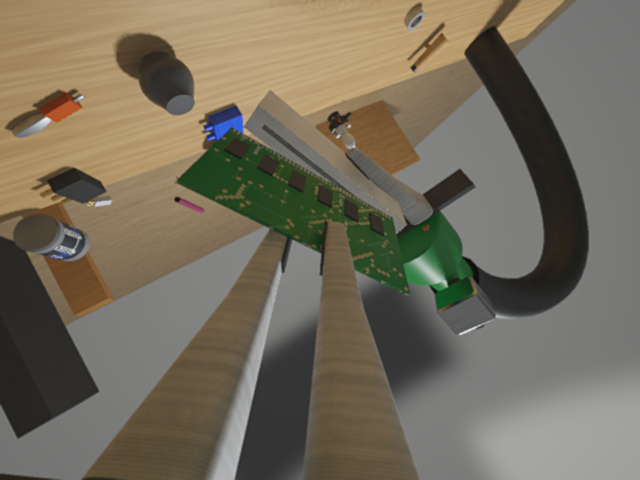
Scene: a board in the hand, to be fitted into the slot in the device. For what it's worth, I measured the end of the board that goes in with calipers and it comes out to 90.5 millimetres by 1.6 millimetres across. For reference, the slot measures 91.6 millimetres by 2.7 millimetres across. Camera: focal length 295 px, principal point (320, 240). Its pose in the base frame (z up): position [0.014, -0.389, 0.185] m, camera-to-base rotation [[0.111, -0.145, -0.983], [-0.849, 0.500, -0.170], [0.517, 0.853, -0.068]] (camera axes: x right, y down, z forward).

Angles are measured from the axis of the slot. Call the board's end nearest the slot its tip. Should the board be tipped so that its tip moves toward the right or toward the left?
Its tip should move toward the left.
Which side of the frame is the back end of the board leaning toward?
Left
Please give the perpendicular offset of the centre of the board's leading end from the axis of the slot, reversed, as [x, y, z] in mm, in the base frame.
[-6.1, -3.5, 10.4]
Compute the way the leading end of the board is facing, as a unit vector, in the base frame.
[-0.69, -0.50, -0.53]
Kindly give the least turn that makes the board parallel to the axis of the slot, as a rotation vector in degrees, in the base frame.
[2, -1, -2]
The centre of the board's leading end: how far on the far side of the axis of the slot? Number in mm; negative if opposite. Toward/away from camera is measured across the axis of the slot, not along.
-9.9
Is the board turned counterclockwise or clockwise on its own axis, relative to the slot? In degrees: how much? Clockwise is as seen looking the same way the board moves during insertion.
10 degrees counterclockwise
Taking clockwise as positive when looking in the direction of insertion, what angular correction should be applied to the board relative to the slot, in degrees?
10°
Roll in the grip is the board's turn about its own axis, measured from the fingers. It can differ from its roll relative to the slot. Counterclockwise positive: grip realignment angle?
+28°
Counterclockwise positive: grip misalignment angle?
-28°
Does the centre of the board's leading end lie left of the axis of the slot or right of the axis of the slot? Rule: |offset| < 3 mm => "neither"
left
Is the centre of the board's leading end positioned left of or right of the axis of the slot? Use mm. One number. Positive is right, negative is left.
-7.7
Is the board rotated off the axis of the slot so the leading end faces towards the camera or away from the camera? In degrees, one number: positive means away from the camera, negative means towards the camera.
0
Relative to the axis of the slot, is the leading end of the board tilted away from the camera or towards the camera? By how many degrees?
0 degrees
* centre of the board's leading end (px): (317, 176)
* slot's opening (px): (332, 180)
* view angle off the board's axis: 25 degrees
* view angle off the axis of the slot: 26 degrees
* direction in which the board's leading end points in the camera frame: [0.07, -0.60, 0.80]
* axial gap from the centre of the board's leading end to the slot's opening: 16.5 mm
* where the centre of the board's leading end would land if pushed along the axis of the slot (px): (318, 163)
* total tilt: 3 degrees
